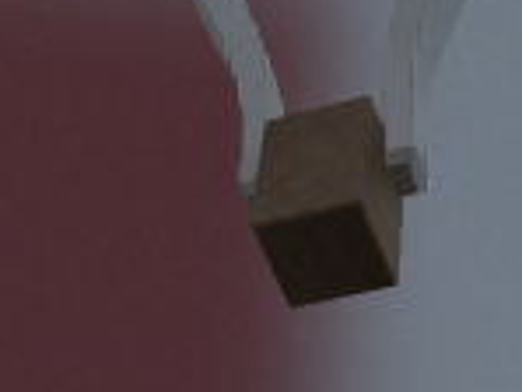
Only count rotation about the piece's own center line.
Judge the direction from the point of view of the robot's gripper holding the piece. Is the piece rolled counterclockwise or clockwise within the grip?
clockwise
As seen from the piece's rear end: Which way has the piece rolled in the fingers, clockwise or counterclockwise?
clockwise
